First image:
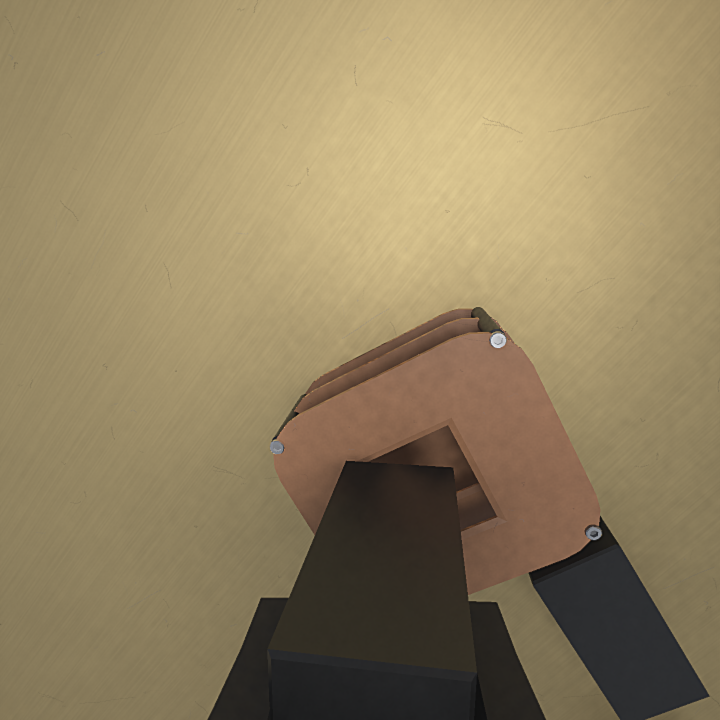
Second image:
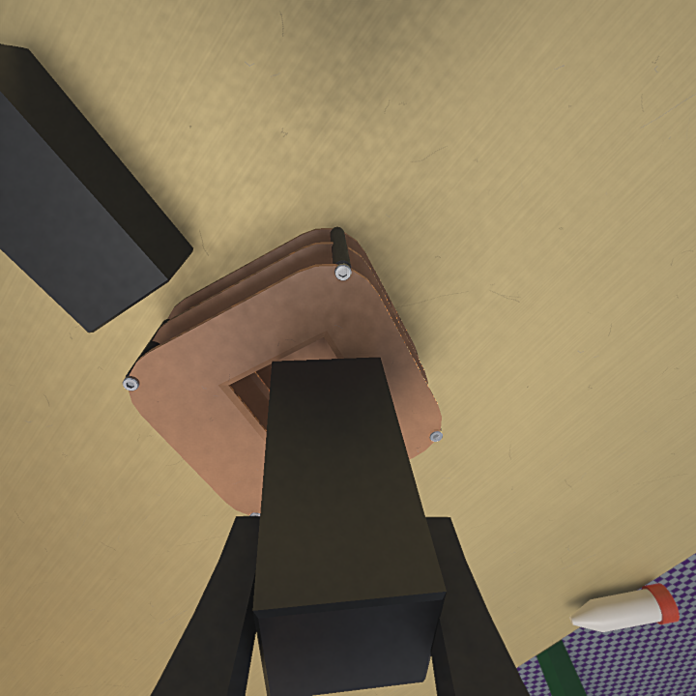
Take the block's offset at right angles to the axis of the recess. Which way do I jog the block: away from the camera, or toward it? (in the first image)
toward

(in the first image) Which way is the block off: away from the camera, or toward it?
away

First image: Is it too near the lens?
No

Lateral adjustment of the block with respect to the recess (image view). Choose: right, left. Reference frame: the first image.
Right

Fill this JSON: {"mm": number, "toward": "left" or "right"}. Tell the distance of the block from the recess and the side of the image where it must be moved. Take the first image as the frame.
{"mm": 7.3, "toward": "right"}

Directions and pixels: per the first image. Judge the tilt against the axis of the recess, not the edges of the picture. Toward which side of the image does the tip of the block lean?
Right

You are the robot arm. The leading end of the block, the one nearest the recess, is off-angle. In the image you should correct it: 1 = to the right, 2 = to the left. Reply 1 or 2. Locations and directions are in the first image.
2

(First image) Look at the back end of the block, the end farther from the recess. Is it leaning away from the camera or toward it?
Toward it

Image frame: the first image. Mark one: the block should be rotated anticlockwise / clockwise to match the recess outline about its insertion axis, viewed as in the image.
anticlockwise

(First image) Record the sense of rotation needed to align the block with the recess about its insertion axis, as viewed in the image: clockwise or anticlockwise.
anticlockwise
